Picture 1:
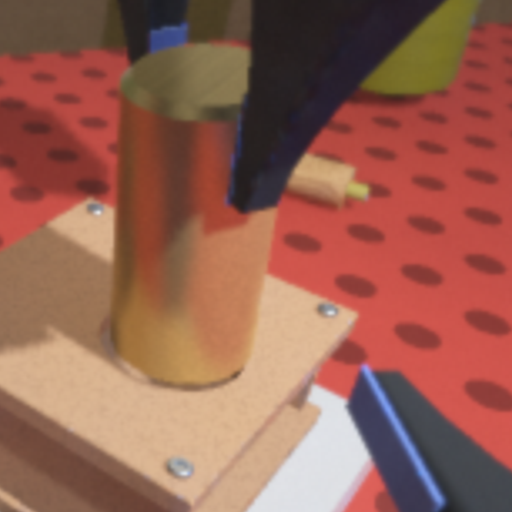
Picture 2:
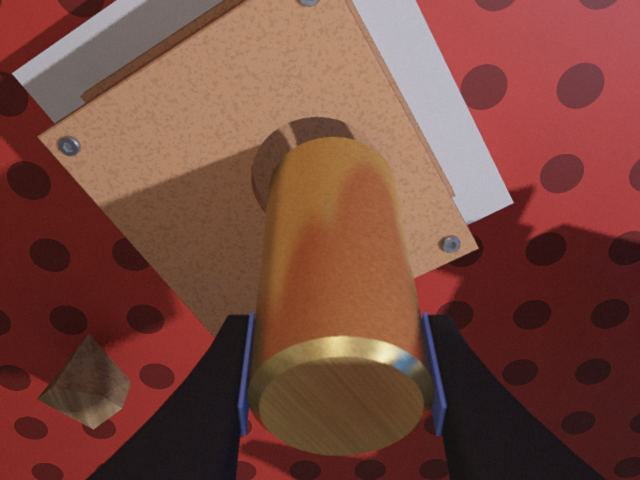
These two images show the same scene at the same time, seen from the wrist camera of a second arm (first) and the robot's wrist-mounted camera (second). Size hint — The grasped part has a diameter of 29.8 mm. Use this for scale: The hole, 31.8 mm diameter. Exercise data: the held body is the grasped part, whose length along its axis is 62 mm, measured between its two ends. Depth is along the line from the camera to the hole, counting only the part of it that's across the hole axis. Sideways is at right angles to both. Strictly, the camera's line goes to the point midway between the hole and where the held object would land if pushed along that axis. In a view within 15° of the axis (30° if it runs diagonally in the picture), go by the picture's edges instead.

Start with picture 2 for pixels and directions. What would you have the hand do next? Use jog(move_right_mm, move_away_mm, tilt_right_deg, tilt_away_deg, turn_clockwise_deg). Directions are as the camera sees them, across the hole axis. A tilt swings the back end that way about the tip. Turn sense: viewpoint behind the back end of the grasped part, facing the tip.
jog(-3.6, -0.8, 0, -8, 0)

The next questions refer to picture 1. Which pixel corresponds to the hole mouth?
x=171, y=342

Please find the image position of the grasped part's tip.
x=179, y=342

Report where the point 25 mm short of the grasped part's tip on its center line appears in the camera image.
x=189, y=246

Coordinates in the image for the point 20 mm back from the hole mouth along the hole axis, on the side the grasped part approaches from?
x=190, y=267

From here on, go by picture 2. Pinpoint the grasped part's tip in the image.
x=332, y=188

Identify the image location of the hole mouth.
x=317, y=179

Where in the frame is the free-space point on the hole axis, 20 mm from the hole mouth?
x=317, y=220

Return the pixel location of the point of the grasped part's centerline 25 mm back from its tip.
x=335, y=256

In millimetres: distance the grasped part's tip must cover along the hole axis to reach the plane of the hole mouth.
3.1 mm

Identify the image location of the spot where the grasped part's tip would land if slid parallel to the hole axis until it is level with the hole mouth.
x=331, y=182

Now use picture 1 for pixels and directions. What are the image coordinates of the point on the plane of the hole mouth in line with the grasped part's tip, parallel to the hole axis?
x=177, y=353

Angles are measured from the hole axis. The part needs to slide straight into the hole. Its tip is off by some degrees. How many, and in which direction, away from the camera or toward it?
5 degrees, away from the camera.

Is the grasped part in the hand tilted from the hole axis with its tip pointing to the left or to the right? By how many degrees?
6° right

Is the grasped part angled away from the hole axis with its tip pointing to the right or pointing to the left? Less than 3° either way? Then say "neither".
Right

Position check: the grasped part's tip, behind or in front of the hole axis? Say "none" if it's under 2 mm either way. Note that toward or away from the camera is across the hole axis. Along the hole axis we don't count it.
In front

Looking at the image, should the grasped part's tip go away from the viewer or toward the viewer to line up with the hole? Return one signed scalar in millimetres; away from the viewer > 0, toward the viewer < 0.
3.3
